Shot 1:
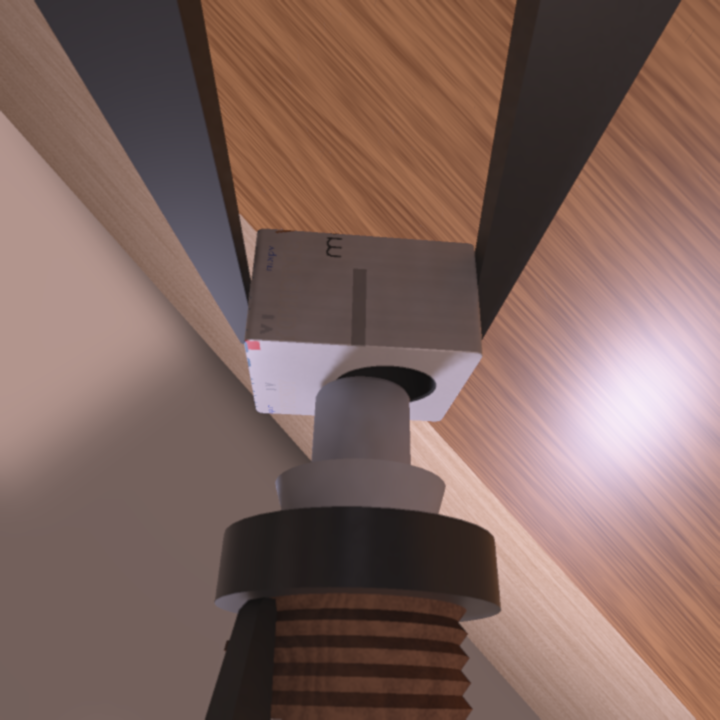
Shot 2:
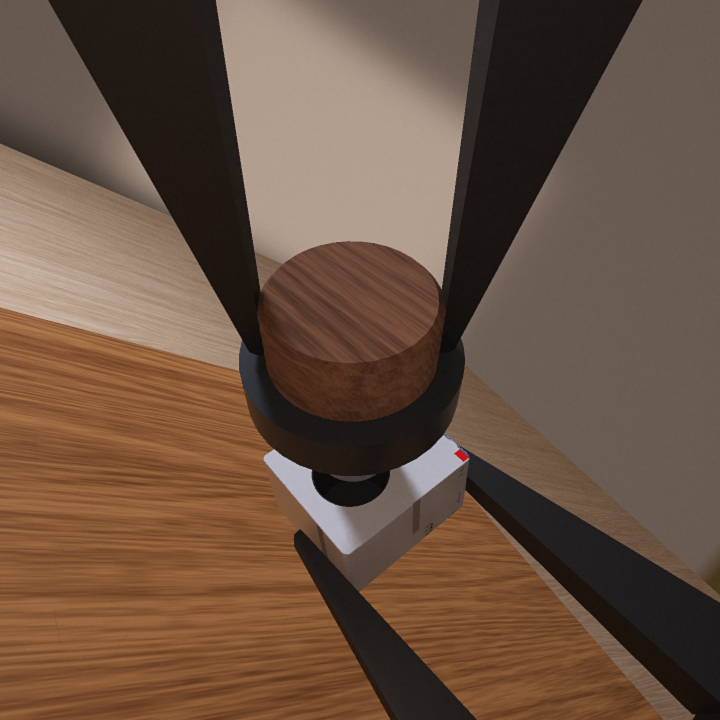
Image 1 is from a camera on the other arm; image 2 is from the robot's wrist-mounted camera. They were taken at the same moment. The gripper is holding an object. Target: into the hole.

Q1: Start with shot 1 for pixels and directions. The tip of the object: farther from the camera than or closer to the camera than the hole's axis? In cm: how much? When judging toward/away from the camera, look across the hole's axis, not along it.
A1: farther, 0.44 cm

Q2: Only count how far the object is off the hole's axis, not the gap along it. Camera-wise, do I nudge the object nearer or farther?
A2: nearer

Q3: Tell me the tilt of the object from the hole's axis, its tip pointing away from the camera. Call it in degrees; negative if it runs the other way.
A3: 4
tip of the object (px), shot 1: (362, 397)
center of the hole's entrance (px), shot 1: (385, 386)
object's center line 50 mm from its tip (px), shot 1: (357, 617)
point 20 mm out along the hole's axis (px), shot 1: (385, 468)
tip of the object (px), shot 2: (353, 450)
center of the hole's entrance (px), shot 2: (350, 471)
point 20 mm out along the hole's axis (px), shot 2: (346, 433)
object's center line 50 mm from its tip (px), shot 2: (352, 346)
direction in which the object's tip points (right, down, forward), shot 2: [0.00, 0.66, 0.75]
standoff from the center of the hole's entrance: 0.11 cm
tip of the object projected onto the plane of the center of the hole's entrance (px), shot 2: (353, 452)
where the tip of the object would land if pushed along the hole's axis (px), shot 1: (362, 393)

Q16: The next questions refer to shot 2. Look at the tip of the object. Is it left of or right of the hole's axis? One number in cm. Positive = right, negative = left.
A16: 0.15

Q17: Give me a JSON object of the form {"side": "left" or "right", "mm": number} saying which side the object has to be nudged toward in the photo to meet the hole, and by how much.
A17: {"side": "left", "mm": 1.5}

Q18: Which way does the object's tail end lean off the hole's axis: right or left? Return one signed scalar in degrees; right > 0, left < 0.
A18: 3
